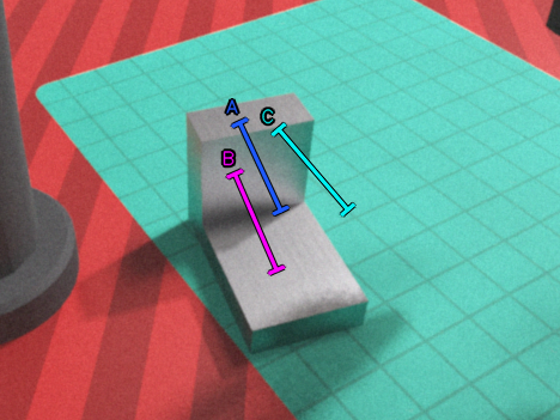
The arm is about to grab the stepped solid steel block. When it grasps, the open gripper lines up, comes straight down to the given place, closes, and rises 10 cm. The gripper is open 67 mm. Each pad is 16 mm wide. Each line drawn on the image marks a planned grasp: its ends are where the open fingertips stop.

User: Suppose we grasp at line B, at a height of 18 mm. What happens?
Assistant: It's held firmly, and lifts cleanly.
